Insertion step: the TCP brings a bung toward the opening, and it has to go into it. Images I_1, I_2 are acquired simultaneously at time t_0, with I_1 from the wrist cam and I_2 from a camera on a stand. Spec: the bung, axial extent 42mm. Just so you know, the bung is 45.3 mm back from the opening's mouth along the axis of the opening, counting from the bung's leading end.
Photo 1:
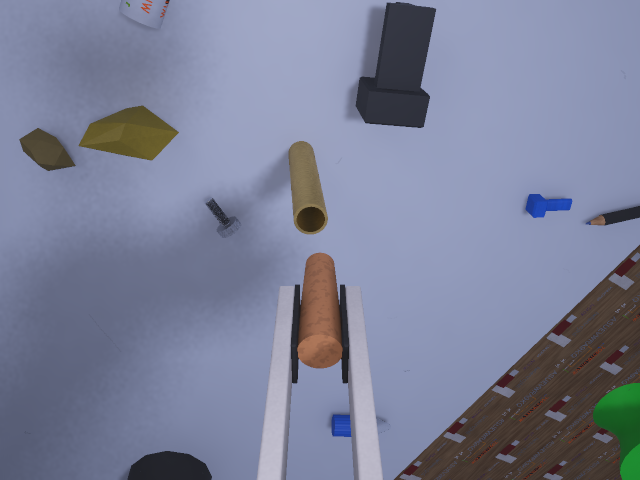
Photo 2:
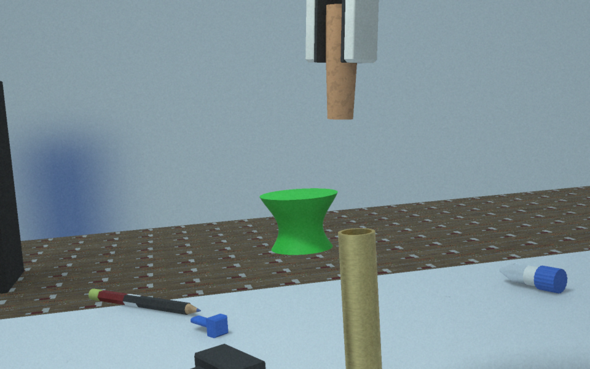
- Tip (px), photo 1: x=320, y=264
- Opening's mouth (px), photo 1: x=310, y=219
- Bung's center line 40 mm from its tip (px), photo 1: x=320, y=345
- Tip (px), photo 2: x=340, y=118
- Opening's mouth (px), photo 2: x=356, y=231
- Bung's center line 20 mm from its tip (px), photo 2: x=341, y=66
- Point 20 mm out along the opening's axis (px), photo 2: x=353, y=182
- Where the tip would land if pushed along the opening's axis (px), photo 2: x=346, y=234
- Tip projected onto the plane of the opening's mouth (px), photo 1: x=311, y=207

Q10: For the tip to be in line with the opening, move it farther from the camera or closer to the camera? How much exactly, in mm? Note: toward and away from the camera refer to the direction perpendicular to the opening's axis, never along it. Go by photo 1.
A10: Farther, 6 mm

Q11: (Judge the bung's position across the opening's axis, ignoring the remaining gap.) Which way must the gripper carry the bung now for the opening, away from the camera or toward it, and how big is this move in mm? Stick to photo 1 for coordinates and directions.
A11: Away from the camera, 6 mm.

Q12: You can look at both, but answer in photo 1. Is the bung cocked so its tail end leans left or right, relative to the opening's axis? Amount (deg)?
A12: Left, 5°

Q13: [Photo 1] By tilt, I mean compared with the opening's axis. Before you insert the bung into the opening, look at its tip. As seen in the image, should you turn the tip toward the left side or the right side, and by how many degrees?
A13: The left side, 5 degrees
